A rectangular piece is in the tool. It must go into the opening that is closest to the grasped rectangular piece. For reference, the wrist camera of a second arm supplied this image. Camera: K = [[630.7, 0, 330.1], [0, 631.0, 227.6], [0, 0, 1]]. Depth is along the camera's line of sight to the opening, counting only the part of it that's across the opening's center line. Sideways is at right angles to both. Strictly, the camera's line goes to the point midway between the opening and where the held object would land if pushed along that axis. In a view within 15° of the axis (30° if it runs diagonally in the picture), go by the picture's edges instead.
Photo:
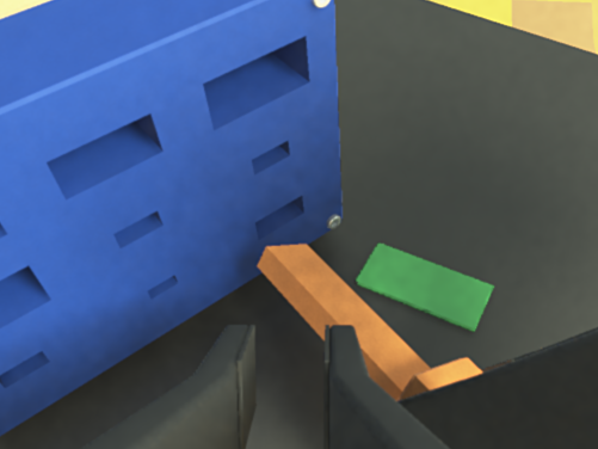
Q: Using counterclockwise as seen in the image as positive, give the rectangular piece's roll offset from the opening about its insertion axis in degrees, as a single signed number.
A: -35
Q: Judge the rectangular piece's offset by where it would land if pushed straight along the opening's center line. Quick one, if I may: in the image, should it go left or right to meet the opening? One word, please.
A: right
